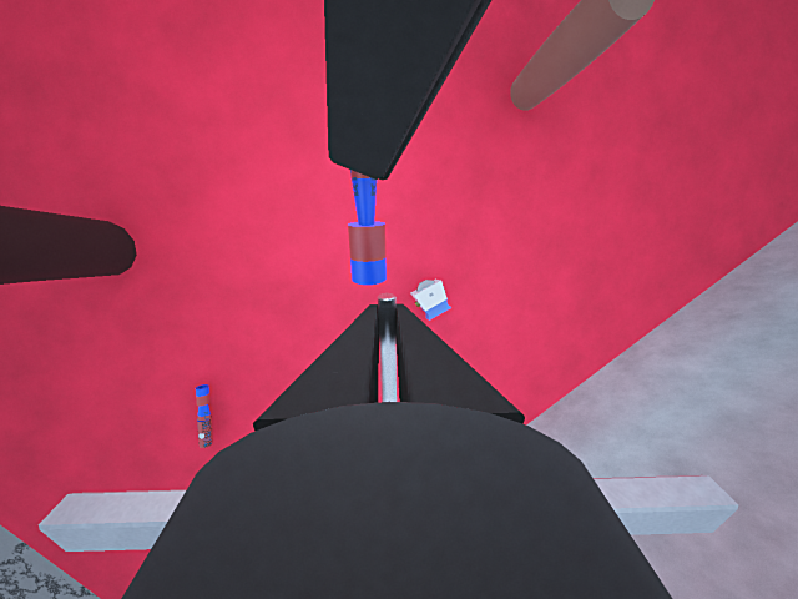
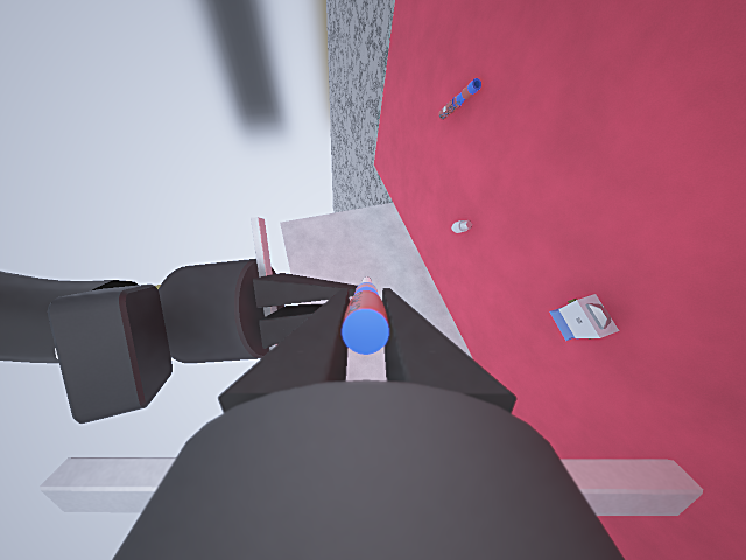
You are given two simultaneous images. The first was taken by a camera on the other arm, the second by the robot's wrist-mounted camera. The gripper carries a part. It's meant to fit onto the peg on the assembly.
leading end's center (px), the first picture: (369, 279)
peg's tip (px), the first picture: (386, 295)
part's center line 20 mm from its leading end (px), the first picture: (366, 228)
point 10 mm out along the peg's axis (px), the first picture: (385, 272)
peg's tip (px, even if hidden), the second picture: (367, 301)
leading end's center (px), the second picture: (366, 293)
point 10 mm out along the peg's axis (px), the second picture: (367, 304)
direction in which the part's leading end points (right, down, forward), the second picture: [0.02, -0.10, 0.99]
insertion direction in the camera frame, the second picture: [0.01, -0.10, 1.00]
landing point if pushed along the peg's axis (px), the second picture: (366, 291)
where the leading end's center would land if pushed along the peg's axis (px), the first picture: (370, 296)
